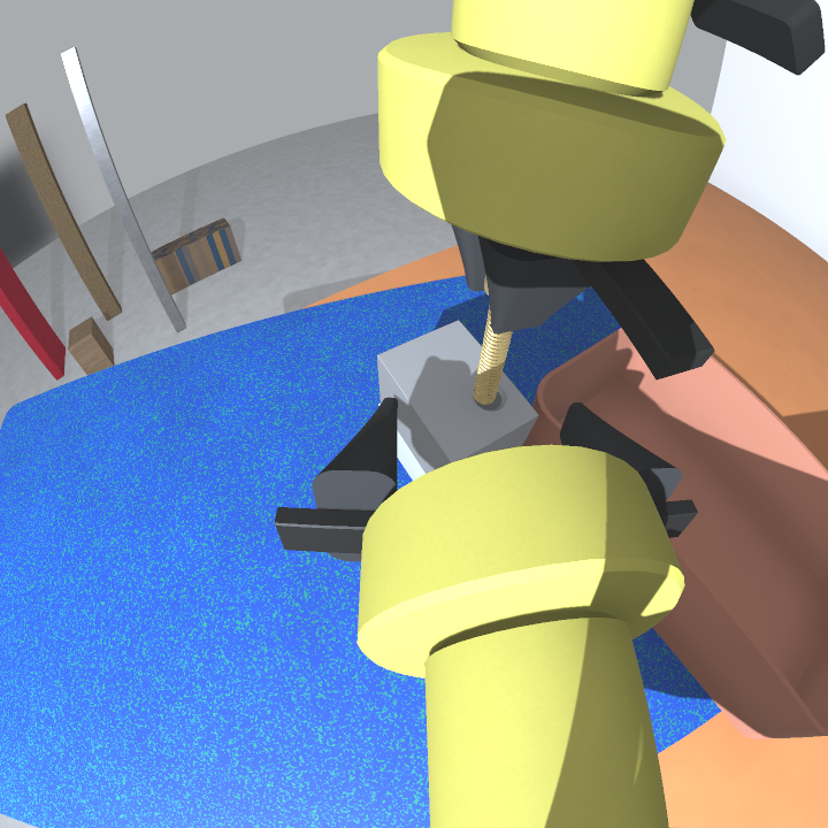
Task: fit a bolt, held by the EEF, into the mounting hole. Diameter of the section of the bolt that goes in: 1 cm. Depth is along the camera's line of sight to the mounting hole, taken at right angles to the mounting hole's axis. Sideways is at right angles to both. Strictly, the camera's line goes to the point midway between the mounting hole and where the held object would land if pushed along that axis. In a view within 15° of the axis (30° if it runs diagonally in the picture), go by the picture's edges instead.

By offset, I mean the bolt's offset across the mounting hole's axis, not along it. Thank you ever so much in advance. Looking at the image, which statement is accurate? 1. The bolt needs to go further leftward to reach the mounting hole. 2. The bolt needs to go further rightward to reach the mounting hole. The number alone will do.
2
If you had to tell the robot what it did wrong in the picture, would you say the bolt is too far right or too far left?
I'd say it's too far left.
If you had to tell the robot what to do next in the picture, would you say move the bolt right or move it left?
I'd say move it right.
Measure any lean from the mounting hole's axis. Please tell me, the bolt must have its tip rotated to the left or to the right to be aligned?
To the left.
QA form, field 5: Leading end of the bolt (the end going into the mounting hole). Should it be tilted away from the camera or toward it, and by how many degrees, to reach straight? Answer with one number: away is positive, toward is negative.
3°
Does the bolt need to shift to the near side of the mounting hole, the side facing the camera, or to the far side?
far
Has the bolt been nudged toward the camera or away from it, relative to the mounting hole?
Toward it
